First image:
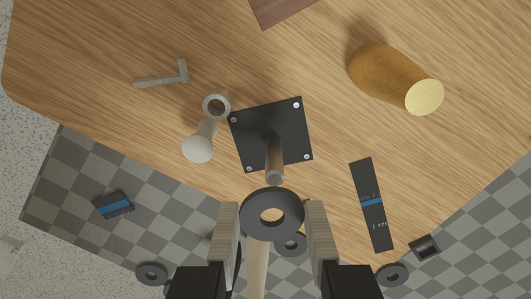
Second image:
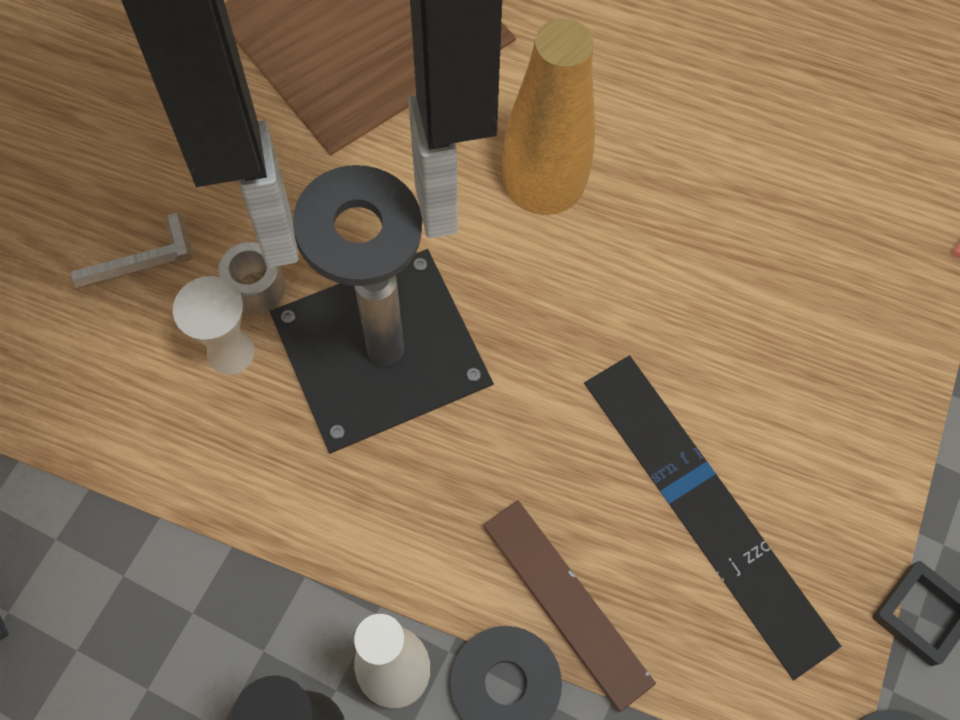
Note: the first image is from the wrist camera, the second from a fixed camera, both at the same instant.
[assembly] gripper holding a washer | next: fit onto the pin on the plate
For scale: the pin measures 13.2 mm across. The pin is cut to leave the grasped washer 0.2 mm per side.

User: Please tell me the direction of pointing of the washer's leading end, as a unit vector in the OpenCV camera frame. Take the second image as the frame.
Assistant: [-0.11, 0.36, 0.92]
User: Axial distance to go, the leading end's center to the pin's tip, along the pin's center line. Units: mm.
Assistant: 32.5 mm
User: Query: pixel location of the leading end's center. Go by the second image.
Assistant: (358, 228)
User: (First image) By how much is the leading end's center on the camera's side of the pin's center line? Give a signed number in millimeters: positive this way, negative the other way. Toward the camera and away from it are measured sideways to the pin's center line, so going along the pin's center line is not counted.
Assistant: +0.4
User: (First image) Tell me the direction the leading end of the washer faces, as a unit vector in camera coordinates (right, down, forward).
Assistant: [-0.08, -0.48, 0.87]
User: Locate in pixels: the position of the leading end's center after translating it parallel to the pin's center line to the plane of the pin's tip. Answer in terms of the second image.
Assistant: (366, 278)
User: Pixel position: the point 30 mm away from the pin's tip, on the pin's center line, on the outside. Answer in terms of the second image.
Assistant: (367, 232)
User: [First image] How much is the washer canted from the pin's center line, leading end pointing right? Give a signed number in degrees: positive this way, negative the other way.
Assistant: -5
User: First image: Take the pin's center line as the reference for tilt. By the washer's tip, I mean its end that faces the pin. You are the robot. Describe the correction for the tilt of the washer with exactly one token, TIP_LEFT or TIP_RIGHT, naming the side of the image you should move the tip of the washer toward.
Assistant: TIP_RIGHT
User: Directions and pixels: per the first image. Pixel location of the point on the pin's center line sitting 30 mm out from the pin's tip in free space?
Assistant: (275, 209)
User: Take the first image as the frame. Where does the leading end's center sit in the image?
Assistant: (271, 212)
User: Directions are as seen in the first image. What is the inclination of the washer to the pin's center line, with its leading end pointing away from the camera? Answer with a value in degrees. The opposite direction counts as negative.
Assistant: -2
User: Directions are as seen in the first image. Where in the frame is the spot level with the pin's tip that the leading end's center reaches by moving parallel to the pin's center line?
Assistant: (270, 179)
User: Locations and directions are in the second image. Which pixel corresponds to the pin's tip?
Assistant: (374, 278)
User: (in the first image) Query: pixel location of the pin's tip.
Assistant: (274, 179)
